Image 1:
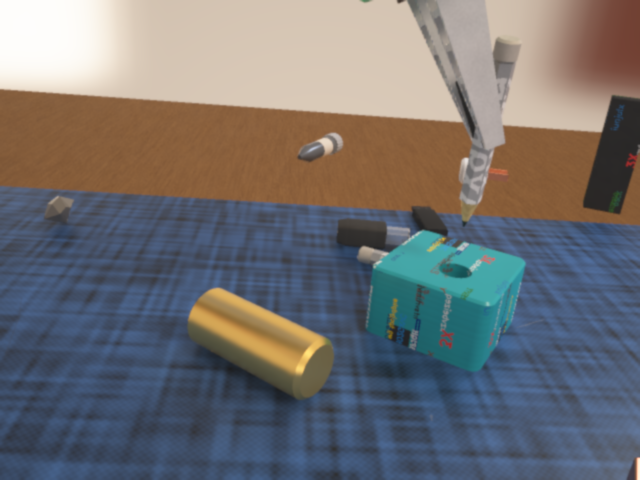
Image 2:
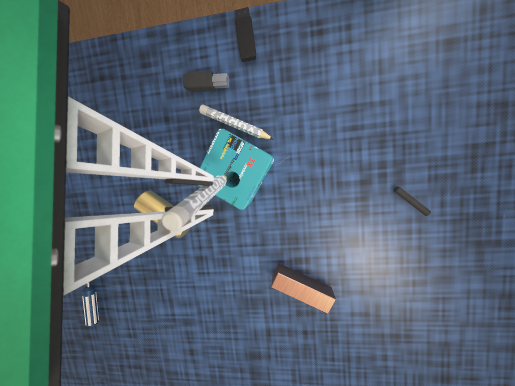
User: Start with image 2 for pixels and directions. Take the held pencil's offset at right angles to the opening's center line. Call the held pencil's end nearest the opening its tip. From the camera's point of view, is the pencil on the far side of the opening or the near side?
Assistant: The near side
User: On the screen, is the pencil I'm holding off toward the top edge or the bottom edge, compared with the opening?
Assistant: top
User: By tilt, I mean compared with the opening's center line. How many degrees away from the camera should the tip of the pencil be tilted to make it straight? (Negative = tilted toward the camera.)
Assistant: 2°
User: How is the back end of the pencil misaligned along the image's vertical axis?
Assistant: Tilted down
